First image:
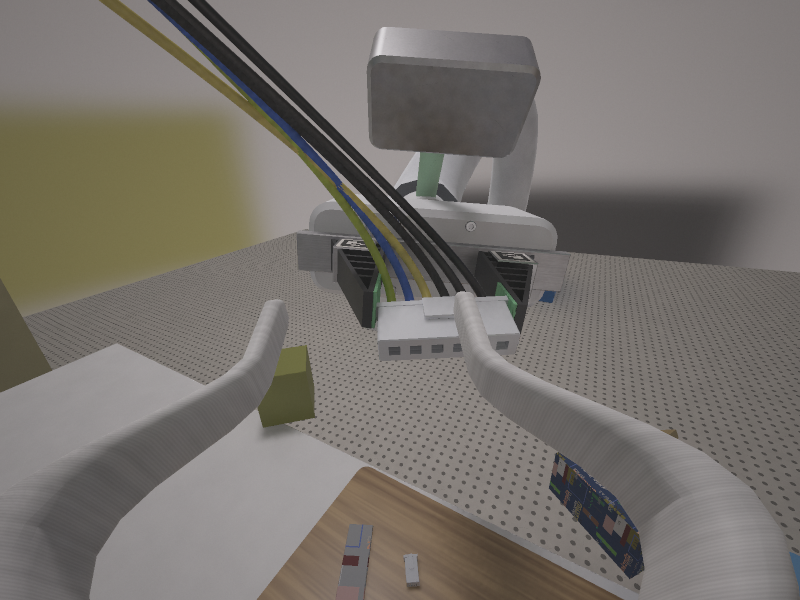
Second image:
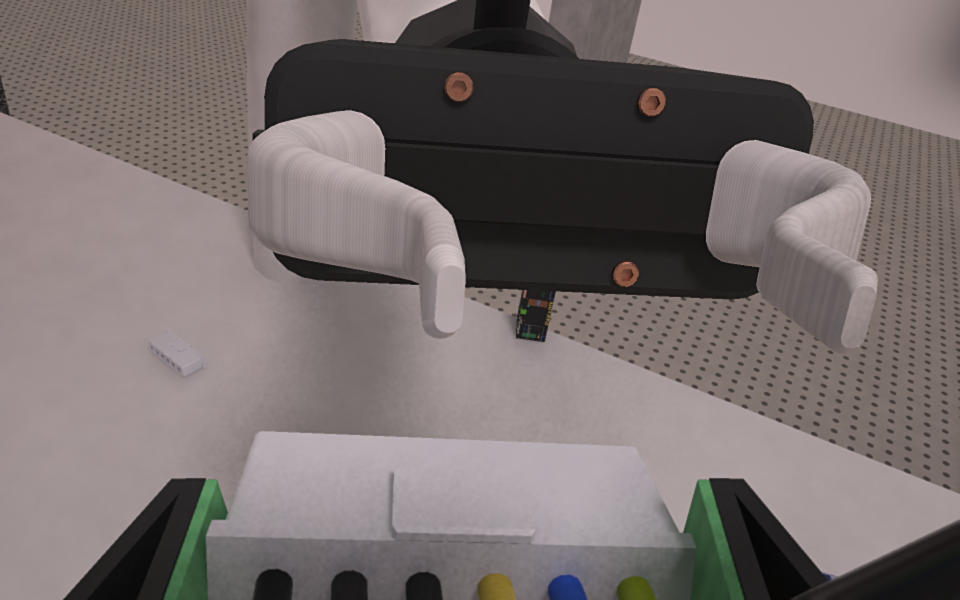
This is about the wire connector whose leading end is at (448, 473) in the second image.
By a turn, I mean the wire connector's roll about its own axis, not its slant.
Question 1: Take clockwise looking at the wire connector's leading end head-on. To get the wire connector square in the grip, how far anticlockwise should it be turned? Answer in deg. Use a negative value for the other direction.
-6
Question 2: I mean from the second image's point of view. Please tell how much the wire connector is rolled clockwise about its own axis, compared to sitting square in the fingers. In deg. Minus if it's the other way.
6
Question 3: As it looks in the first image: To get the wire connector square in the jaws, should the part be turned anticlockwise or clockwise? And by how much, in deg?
clockwise, 6°
